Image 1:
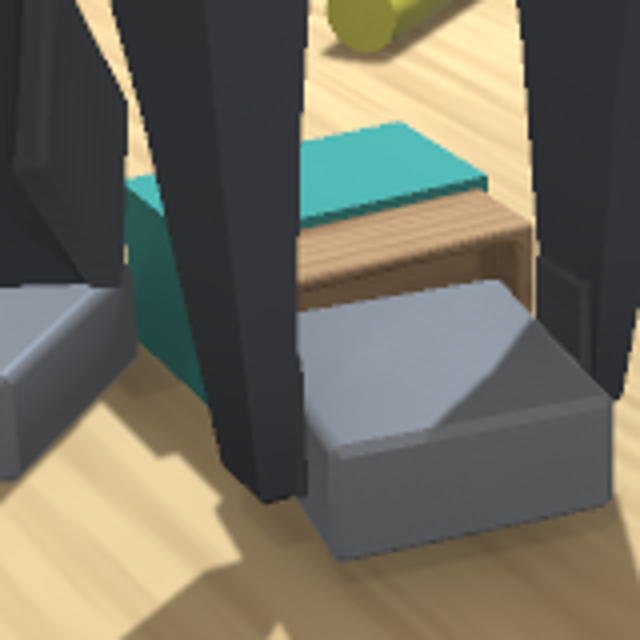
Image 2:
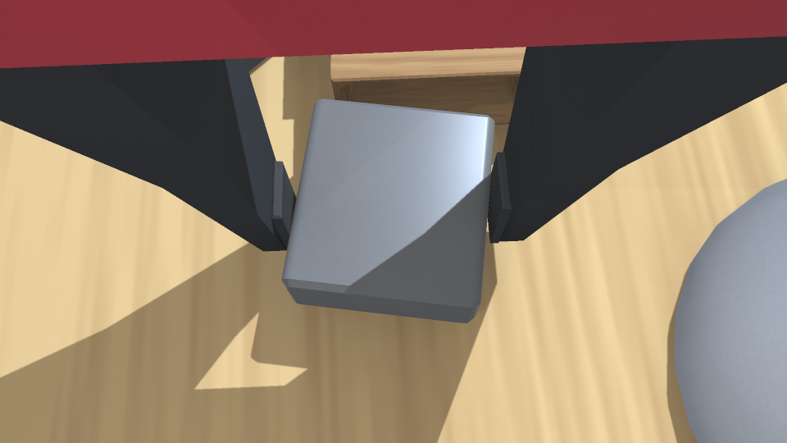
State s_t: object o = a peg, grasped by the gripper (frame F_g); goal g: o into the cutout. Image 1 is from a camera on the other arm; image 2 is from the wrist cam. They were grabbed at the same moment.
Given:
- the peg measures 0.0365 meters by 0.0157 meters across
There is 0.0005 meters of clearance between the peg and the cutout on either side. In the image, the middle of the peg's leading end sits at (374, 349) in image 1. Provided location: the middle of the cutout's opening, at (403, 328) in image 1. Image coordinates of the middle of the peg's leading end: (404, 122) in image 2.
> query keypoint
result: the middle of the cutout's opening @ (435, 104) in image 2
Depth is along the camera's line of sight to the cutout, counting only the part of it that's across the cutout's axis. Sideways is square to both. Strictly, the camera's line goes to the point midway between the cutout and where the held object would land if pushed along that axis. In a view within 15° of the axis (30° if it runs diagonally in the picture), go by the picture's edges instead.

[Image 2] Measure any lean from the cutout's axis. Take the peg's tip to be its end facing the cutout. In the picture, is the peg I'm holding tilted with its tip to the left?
No
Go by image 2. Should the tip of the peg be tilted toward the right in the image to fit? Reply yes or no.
no
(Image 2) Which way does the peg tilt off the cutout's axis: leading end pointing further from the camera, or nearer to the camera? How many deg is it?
0.0 degrees
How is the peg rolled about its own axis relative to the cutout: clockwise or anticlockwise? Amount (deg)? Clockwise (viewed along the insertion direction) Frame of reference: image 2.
0.2 degrees clockwise
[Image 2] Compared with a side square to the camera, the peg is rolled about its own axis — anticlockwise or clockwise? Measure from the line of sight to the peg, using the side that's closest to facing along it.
anticlockwise
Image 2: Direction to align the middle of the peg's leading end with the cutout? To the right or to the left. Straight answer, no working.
right
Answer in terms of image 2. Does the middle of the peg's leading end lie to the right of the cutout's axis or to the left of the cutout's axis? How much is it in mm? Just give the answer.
6.7 mm left
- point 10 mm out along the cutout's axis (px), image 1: (438, 354)
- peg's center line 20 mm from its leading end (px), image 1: (424, 413)
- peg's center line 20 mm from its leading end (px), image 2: (392, 211)
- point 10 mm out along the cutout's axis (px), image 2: (438, 146)
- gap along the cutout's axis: 4.4 mm
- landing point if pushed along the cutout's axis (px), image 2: (403, 104)
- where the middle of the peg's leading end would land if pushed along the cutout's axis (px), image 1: (359, 337)
